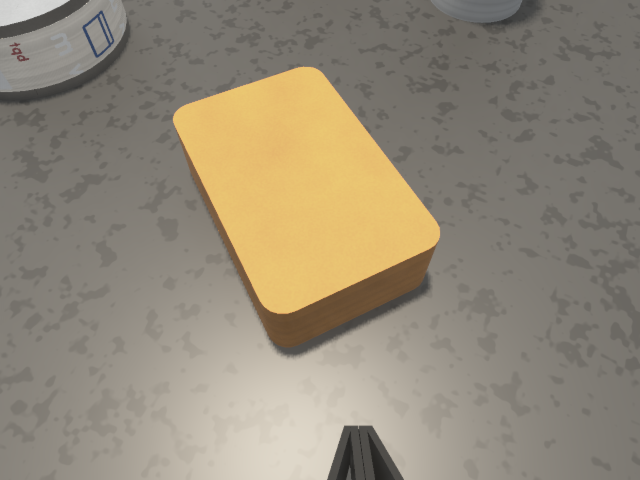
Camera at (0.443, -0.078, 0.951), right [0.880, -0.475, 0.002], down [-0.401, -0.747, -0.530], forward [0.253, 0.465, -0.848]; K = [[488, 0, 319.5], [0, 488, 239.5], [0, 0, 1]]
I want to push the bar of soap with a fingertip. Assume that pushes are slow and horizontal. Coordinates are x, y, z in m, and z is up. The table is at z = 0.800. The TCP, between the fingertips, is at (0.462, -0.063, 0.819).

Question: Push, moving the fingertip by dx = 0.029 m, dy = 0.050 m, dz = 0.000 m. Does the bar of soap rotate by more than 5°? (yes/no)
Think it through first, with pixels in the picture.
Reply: The push goes from (357, 442) to (354, 247).
In the picture, it goes mostly up.
The center of mass is at (297, 194). Projected to the push's height, it's at (297, 183).
The push's line passes right of the center of mass.
Pushing up, right of the center of mass, turns it counterclockwise.
Answer: yes

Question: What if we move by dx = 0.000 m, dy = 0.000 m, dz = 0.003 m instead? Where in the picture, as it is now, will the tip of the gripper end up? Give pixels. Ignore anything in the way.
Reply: (358, 440)

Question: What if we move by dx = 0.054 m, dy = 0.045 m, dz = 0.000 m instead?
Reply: (431, 226)

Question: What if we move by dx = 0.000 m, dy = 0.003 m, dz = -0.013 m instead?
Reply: (348, 440)

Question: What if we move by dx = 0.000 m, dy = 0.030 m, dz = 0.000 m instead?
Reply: (303, 342)

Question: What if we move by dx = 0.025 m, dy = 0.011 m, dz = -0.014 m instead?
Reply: (406, 373)
